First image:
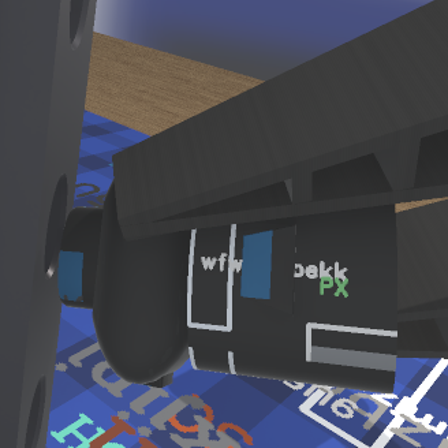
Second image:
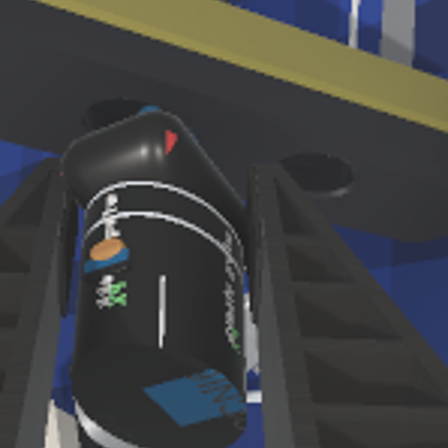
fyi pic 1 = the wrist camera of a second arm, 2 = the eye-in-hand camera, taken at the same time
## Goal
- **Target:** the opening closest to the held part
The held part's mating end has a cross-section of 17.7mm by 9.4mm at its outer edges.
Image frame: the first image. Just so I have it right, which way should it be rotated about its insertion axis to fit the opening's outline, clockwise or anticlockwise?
Anticlockwise
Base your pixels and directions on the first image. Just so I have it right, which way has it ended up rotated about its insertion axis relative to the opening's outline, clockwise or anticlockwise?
Clockwise
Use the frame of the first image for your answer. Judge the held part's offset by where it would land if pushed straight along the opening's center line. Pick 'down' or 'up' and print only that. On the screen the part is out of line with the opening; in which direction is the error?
down
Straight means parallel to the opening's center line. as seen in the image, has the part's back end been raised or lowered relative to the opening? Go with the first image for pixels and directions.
it's been raised.
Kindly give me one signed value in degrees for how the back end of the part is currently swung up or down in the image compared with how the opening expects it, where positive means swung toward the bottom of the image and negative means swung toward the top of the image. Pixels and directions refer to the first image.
-7°
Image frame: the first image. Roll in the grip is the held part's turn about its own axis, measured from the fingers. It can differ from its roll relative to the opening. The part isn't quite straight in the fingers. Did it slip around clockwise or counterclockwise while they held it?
It slipped around counterclockwise, 31 degrees.
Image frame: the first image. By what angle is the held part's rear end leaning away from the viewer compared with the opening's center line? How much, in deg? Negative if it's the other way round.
-10
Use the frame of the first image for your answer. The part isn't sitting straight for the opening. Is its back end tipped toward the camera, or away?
Toward
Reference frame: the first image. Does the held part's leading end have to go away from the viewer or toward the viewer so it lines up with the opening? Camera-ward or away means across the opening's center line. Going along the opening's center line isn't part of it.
toward
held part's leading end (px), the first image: [69, 255]
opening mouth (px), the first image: [56, 227]
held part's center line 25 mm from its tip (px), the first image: [207, 266]
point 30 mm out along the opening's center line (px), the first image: [227, 262]
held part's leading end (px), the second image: [167, 137]
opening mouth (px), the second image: [133, 125]
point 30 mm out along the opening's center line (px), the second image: [166, 259]
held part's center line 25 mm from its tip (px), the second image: [164, 249]
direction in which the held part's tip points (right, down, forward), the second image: [0.03, -0.76, 0.65]
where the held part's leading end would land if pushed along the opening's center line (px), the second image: [165, 127]
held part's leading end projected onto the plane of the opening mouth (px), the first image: [55, 252]
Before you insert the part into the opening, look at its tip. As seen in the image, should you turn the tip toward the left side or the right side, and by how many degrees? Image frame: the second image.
The left side, 12 degrees
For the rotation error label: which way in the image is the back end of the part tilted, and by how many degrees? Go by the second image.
Left, 12°
